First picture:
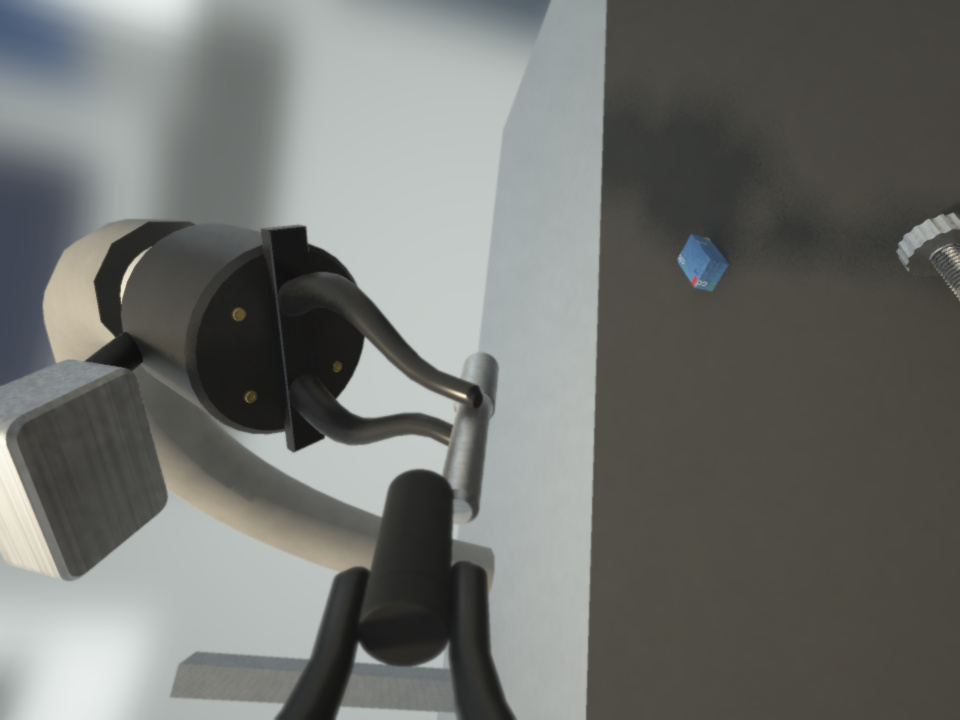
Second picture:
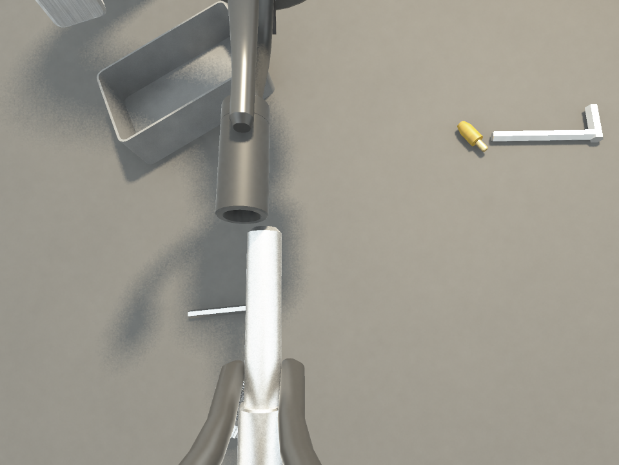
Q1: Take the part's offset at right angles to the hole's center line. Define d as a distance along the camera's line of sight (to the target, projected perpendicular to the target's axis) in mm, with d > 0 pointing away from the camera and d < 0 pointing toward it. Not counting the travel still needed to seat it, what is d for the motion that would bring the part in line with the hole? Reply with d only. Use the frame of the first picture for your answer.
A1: -5
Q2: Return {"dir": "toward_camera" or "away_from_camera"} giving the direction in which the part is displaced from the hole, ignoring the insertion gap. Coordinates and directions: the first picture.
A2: {"dir": "away_from_camera"}
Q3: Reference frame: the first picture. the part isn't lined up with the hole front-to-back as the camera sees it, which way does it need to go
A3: forward, toward the camera
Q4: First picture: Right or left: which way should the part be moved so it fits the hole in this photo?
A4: left
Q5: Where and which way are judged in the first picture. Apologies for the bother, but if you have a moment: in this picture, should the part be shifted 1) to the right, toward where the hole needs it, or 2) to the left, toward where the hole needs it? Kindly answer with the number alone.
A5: 2
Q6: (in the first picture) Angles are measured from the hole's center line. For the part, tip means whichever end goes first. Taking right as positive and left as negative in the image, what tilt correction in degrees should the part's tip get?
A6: 6°
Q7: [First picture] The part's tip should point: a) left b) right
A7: b
